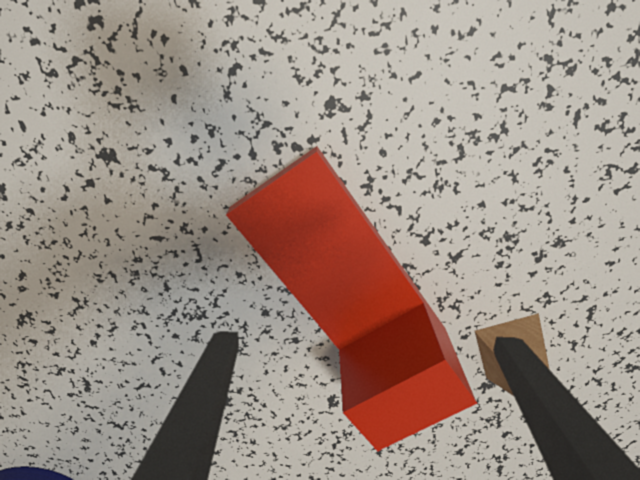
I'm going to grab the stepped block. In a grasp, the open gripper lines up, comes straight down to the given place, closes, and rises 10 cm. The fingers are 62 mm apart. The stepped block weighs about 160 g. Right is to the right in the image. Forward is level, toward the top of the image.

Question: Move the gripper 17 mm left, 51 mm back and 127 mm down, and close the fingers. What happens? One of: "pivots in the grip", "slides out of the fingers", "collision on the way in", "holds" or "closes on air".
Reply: collision on the way in
